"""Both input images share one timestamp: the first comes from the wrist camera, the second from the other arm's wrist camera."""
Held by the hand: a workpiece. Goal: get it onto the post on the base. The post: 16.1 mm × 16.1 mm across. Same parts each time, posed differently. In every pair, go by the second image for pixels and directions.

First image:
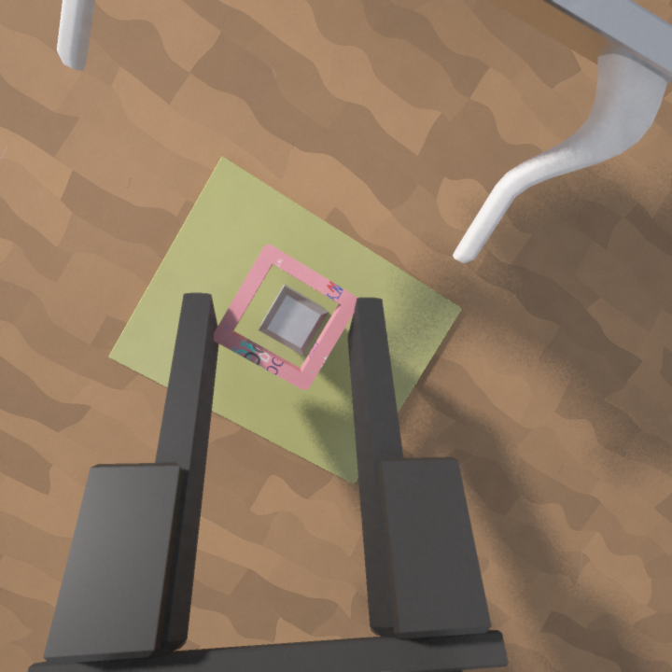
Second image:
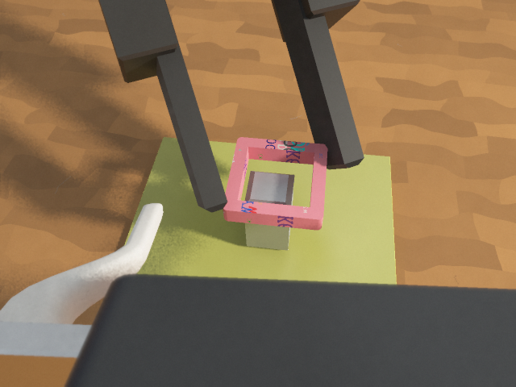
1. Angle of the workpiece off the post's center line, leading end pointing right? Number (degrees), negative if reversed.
0

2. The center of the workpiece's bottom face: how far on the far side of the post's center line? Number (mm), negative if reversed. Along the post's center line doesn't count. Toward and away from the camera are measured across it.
0

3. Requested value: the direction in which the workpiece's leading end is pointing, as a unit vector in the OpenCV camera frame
[0.02, 0.60, 0.80]

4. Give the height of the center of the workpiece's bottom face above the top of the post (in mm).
0

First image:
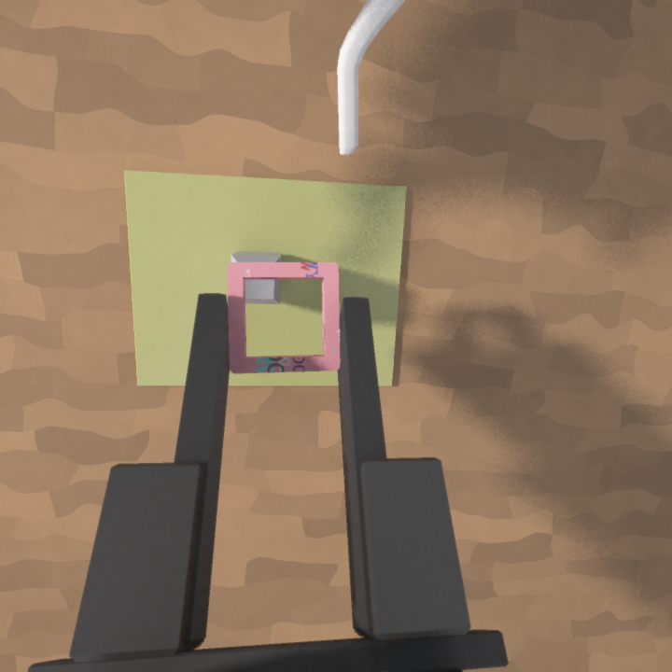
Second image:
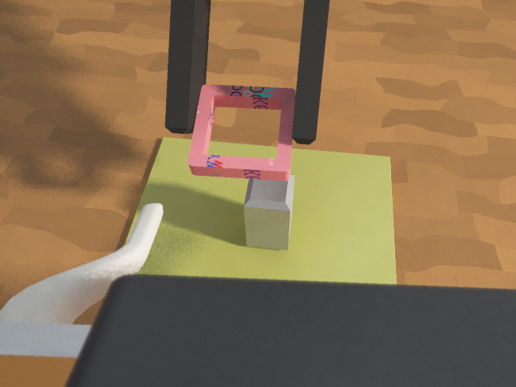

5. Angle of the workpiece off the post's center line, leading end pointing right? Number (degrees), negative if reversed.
2

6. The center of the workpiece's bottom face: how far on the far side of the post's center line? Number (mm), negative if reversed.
11

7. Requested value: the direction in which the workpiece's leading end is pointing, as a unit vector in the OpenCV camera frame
[0.04, 0.44, 0.90]

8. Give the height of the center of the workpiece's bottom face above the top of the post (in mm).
14

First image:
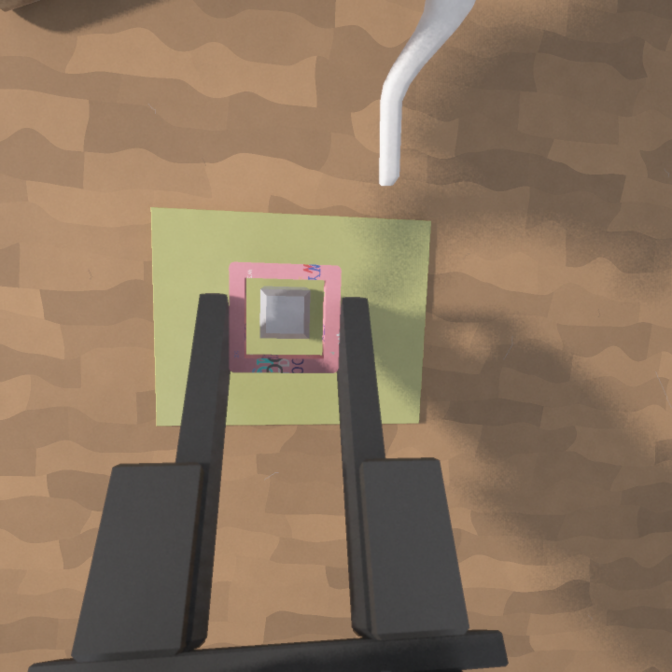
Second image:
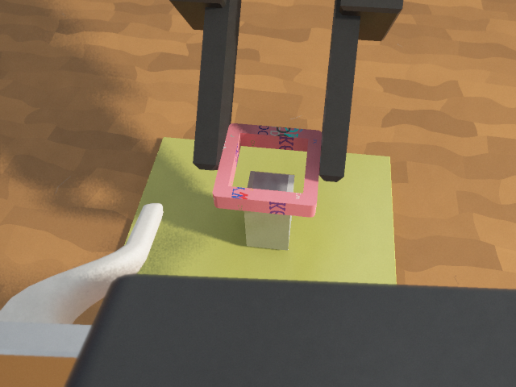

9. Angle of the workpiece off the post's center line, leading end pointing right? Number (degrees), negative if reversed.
0

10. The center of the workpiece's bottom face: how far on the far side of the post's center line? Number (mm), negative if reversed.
0

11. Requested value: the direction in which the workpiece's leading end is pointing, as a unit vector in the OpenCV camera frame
[0.02, 0.61, 0.79]

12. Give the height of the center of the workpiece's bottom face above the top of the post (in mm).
7
